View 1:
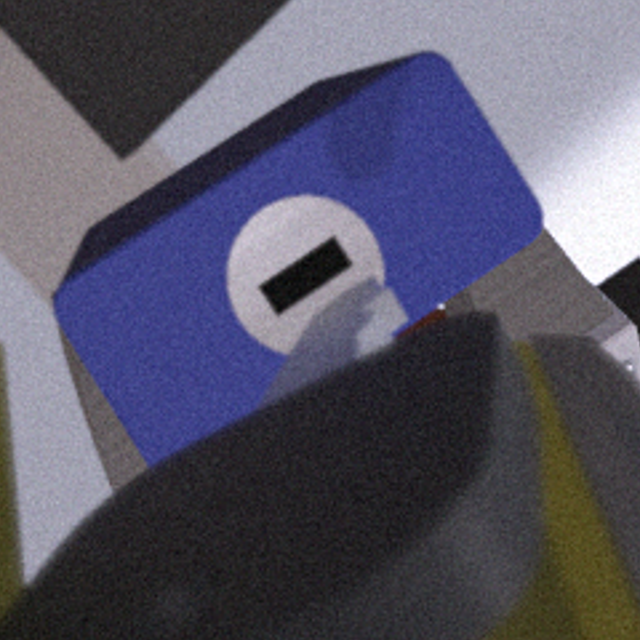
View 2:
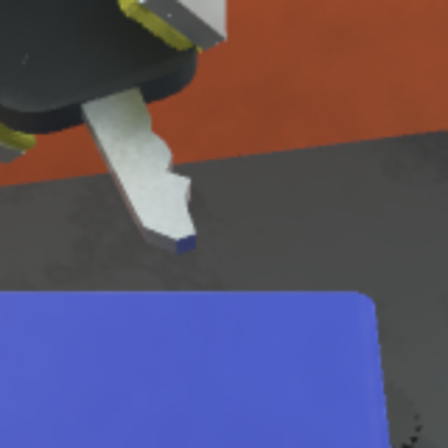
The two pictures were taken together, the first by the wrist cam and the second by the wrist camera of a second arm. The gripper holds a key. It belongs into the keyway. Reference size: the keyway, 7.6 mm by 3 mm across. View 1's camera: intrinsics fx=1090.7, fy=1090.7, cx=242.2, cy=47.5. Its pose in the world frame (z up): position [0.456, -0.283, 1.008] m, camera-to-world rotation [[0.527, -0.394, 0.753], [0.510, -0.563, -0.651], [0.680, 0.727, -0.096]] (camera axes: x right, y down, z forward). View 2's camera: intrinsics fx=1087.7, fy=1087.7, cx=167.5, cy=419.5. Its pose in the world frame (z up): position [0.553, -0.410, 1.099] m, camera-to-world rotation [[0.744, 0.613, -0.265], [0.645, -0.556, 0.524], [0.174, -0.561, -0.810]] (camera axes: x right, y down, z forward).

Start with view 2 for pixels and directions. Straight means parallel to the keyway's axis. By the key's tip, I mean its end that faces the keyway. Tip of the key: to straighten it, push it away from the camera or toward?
Away

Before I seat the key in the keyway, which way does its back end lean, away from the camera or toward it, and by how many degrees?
Away from the camera, by 4 degrees.

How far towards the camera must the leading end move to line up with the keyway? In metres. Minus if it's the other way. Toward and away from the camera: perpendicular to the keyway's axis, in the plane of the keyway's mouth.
-0.0017

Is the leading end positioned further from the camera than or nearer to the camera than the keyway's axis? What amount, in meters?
0.0017 m nearer

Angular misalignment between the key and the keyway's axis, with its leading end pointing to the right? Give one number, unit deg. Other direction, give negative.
22

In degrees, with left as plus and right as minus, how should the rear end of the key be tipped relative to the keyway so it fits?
-22°

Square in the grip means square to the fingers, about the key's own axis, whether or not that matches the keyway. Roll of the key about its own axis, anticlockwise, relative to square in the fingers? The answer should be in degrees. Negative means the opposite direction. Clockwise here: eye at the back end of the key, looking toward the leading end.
31

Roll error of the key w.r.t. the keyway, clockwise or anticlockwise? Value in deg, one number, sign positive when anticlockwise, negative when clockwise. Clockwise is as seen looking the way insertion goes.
-2

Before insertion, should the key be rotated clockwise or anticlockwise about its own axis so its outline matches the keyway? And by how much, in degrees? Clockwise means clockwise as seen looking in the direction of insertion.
2° anticlockwise

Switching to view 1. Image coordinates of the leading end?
(369, 295)

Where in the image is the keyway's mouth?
(305, 275)

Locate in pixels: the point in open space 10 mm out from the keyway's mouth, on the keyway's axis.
(327, 293)

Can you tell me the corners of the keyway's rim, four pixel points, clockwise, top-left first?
(257, 285), (334, 234), (354, 265), (277, 317)

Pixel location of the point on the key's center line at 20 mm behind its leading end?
(318, 401)

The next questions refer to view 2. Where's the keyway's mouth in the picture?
(161, 338)

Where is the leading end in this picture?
(186, 243)

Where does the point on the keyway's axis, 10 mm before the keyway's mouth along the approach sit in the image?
(161, 257)

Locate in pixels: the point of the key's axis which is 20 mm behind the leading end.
(118, 117)

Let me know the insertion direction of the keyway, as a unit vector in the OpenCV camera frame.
[0.00, 0.88, -0.48]

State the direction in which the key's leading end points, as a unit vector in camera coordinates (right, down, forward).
[0.37, 0.78, -0.50]

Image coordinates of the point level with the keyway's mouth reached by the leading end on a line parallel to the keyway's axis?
(187, 328)

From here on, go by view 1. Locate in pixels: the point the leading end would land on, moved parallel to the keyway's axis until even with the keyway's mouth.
(342, 276)

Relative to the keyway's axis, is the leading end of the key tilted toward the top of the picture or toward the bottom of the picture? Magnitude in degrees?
8° up

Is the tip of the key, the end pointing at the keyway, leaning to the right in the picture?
Yes
